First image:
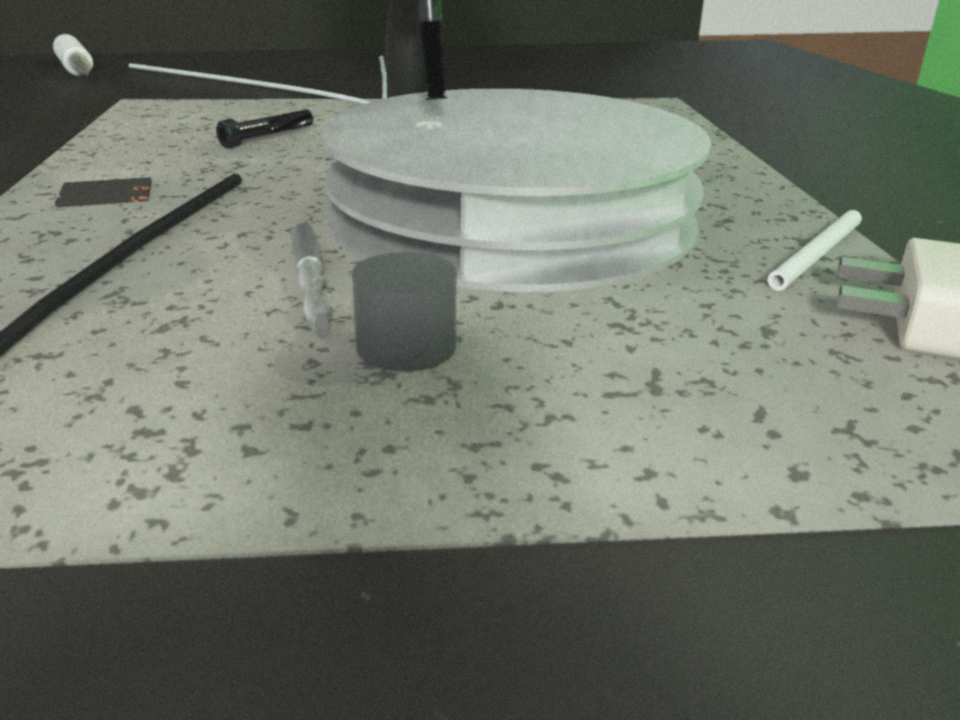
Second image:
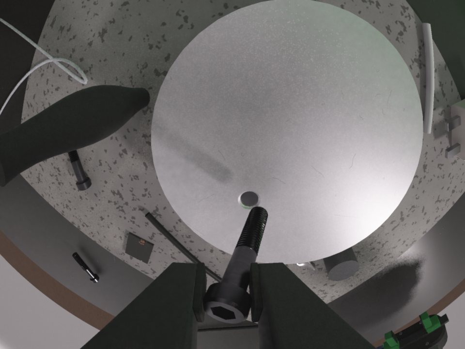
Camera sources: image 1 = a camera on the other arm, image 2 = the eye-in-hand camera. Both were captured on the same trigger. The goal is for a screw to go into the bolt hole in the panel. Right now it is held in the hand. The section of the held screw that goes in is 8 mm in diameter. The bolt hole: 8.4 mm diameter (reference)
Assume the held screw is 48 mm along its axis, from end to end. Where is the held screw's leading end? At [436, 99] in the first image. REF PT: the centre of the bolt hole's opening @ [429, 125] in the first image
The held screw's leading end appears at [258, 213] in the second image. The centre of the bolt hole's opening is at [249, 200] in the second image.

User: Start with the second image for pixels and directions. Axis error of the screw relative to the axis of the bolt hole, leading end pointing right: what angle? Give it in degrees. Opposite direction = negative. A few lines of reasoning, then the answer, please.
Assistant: Leading end at [258, 213]
30 mm back along its center line: [241, 265]
If it were straight, that would be at [260, 272]
The difference has a component of 19.2 px left
At about 3.24 px/mm, that's 19.2 / 3.24 = 5.9 mm
Its back end leans asin(5.9 / 30) = 11° that way, so its leading end points right
=> 11
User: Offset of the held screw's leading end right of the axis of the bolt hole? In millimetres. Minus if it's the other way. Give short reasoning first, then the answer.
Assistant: Leading end at [258, 213], bolt hole at [249, 200]
Gap along the axis ≈ 9.5 mm
Pushed straight in, it lands at [258, 201]
Its miss has a component of 9.2 px right
Scale that way ≈ 2.19 px/mm
Offset = 9.2 / 2.19 = 4.2 mm
=> 4.2
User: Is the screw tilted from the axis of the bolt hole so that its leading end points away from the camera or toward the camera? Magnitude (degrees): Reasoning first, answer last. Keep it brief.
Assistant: Leading end at [258, 213]
30 mm back along its center line: [241, 265]
If it were straight, that would be at [260, 272]
The difference has a component of 4.5 px toward the camera
At about 1.88 px/mm, that's 4.5 / 1.88 = 2.4 mm
Its back end leans asin(2.4 / 30) = 5° that way, so its leading end points away from the camera
=> Away, 5°
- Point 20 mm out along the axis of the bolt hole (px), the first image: [429, 65]
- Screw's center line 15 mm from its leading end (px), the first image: [432, 52]
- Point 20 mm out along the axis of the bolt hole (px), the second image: [248, 229]
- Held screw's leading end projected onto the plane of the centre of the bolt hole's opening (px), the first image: [436, 127]
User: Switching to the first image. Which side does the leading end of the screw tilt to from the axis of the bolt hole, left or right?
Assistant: Right
